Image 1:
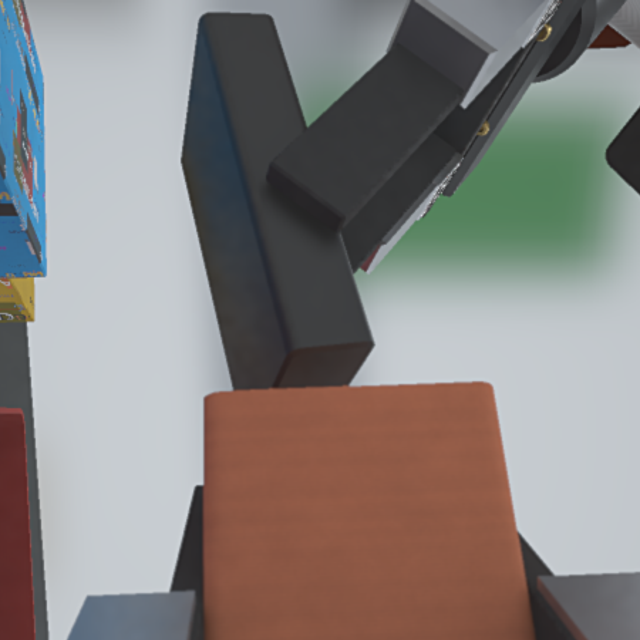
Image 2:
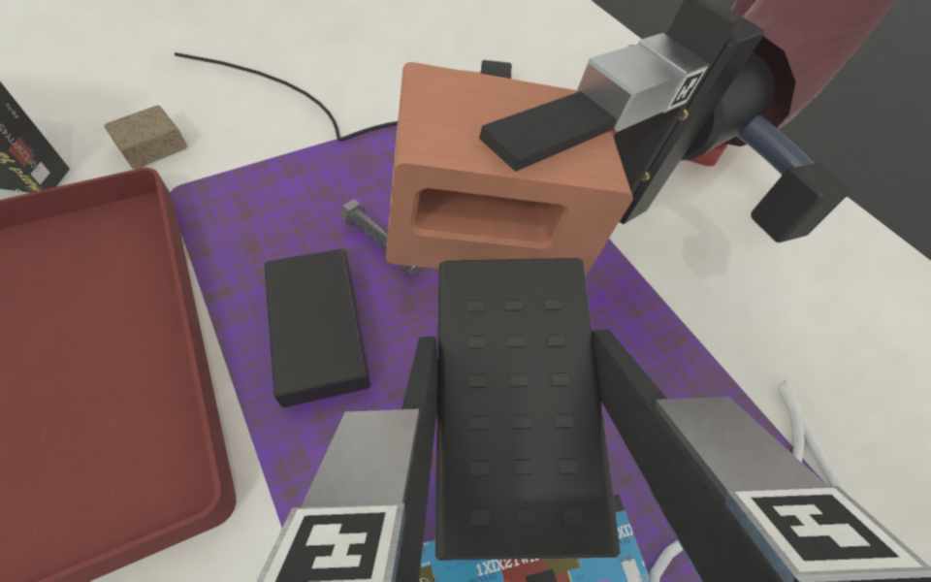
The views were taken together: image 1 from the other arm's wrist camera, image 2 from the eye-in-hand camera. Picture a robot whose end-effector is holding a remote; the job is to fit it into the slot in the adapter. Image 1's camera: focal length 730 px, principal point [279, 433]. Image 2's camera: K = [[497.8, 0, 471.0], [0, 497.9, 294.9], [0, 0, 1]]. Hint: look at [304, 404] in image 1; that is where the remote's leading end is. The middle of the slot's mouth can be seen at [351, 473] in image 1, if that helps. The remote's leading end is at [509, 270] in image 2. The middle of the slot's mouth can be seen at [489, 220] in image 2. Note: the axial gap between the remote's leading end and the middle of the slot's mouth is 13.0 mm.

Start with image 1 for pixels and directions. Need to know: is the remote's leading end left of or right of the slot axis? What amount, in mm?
8.9 mm left

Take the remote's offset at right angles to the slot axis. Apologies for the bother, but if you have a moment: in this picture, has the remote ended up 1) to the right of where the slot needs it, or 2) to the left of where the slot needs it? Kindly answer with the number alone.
2
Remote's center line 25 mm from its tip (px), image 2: [513, 339]

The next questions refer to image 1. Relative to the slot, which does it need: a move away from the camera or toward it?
away

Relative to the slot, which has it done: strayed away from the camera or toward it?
toward
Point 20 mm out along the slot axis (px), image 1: [344, 390]

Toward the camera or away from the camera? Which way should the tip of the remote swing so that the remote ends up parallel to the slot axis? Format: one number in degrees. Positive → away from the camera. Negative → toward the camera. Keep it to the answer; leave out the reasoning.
-2

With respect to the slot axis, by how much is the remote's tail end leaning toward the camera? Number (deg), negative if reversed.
2
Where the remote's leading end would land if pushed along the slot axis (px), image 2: [506, 242]

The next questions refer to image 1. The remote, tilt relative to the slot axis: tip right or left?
Right

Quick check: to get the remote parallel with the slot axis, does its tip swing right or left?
Left
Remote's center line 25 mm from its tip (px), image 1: [277, 304]
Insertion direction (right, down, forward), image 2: [-0.04, -0.81, 0.59]
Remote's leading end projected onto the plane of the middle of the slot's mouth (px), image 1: [307, 462]

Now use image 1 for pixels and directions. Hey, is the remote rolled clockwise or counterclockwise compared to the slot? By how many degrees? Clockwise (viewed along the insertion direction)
12° counterclockwise
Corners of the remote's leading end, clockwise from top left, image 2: [441, 260], [581, 257], [573, 280], [444, 282]

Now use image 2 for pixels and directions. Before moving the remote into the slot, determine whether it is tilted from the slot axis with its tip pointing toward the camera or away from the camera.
Toward
